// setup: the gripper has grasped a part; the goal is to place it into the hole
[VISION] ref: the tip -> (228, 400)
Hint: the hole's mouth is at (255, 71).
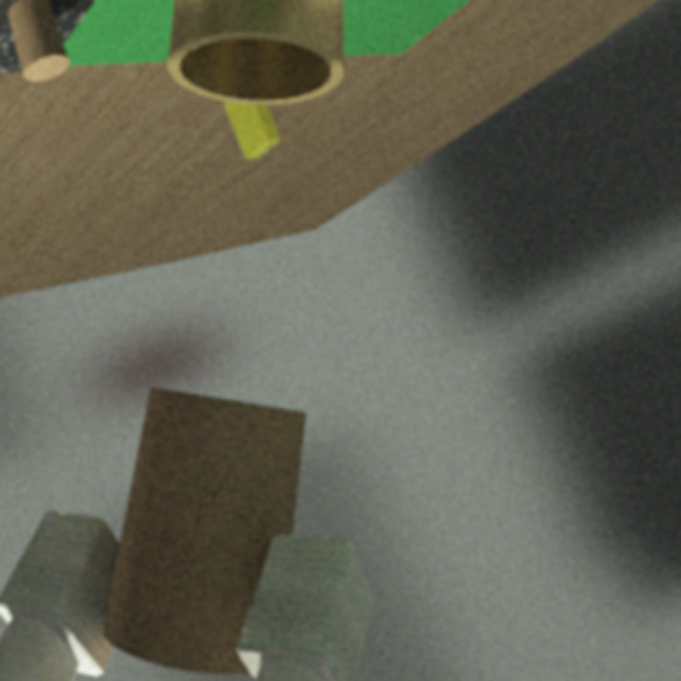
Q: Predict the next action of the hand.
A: Tilt the part's rear end 7° right and 3° towards the camera, pivoting on its tip. Shift the part 2 mm right and 1 mm towards the camera. Then push it straight in.
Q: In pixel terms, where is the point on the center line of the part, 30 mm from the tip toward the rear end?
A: (197, 599)
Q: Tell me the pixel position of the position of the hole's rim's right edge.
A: (331, 75)
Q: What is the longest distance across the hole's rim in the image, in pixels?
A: 152 px
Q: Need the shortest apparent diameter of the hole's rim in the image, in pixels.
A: 62 px
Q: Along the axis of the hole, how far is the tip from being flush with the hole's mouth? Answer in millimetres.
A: 51 mm
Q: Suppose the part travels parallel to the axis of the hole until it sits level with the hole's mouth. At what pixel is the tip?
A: (242, 73)
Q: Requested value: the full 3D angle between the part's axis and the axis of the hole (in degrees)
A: 8°
